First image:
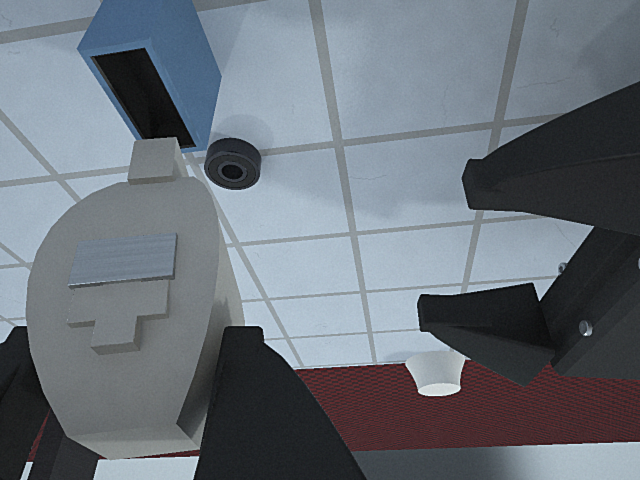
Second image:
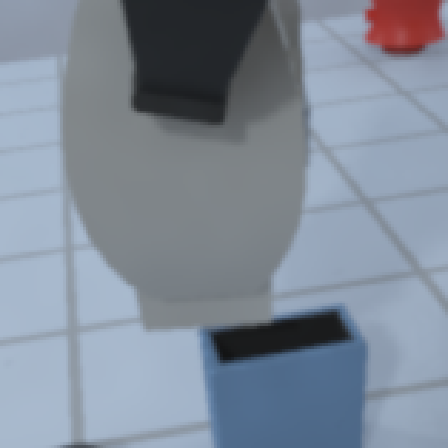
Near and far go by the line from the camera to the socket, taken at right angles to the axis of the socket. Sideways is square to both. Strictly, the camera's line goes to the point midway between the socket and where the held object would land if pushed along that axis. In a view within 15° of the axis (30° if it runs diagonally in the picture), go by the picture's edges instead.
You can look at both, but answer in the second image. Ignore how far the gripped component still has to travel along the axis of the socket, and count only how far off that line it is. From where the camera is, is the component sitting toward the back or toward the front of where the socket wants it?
front
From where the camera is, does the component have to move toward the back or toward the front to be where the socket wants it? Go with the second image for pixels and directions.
back
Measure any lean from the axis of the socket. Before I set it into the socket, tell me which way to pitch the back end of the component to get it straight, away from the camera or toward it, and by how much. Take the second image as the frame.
Away from the camera by 7°
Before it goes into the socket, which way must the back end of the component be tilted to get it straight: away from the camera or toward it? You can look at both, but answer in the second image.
The back end must be tilted 7° away from the camera.
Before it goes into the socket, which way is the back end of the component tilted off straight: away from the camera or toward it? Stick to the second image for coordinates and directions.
The back end is tilted 7° toward the camera.
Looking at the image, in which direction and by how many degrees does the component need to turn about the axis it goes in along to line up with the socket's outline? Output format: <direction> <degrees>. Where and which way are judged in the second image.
counterclockwise 10
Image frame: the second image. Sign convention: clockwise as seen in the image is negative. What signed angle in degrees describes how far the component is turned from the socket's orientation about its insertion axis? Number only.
-10
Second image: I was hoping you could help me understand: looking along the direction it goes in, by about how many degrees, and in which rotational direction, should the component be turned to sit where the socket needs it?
10° counterclockwise
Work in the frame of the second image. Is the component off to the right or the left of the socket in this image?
The left
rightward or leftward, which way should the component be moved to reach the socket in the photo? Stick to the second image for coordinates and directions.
rightward
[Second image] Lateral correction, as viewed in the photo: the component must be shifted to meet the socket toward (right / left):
Right
